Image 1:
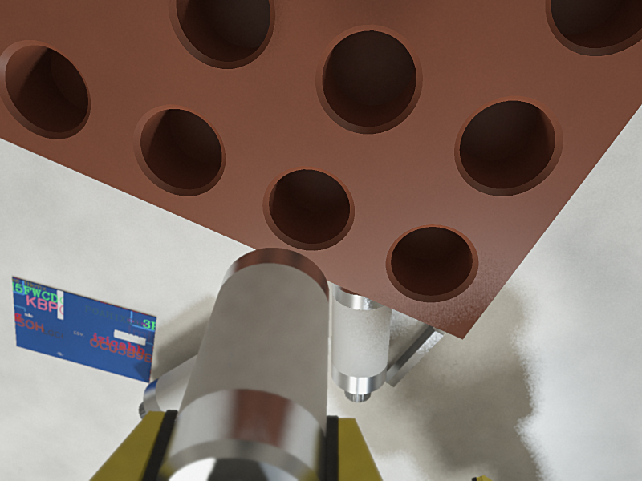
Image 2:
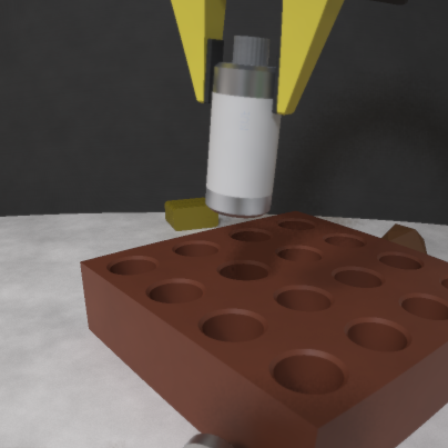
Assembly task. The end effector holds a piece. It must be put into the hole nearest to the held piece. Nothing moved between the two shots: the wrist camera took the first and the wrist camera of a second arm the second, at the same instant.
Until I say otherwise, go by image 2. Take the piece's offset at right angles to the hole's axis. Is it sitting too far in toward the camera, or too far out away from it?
Too far out away from it
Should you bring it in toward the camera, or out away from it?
In toward the camera
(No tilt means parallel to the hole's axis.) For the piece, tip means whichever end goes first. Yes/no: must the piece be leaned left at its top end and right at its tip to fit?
yes
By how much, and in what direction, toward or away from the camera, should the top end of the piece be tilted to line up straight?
3° away from the camera
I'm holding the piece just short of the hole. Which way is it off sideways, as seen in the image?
Right.
